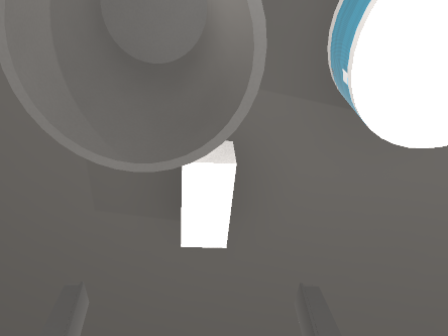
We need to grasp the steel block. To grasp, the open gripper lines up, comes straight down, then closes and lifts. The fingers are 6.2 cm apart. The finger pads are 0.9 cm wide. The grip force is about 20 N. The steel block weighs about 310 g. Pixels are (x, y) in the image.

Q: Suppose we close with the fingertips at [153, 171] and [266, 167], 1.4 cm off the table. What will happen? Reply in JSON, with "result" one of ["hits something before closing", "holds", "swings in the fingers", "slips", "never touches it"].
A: {"result": "holds"}
